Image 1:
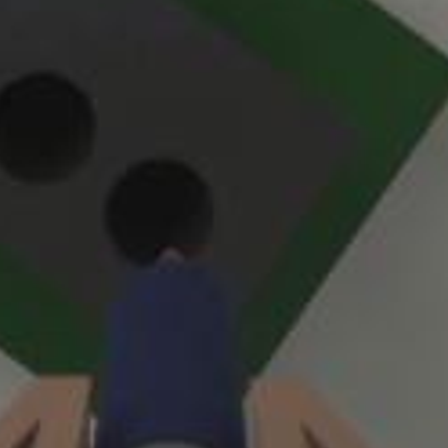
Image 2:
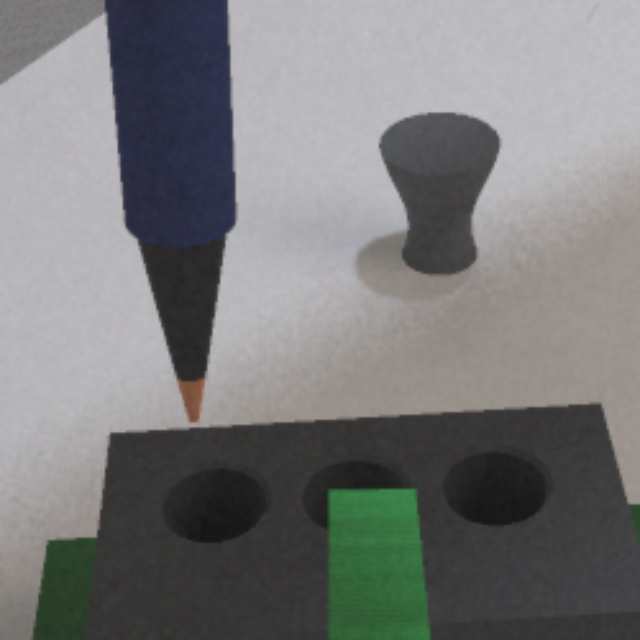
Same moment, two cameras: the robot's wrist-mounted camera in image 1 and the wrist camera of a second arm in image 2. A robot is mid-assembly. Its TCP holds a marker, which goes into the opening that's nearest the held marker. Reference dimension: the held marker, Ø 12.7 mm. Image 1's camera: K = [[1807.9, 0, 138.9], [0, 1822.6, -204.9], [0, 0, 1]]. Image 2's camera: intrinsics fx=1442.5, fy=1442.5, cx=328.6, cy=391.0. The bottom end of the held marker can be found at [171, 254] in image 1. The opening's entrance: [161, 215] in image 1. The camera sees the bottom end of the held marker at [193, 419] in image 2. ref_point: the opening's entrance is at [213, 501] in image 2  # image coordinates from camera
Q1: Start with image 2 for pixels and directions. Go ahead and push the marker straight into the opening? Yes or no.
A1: No. Swing the marker's back end 4° left and 6° closer to the camera, pivoting on its leading end. Shift the marker 1.0 mm right and 2.0 mm closer to the camera. Then slide it straight in.
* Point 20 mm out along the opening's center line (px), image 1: [179, 247]
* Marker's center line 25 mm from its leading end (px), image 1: [171, 316]
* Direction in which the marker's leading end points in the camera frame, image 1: [0.02, 0.00, 1.00]
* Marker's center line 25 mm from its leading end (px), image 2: [182, 243]
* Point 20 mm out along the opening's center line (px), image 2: [196, 383]
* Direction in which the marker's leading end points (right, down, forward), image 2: [0.00, 0.82, 0.57]
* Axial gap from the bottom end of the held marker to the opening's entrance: 12.6 mm
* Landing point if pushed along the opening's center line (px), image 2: [204, 491]
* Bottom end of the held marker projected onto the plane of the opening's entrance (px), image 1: [160, 234]
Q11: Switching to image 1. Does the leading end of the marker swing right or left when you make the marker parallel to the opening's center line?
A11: Left
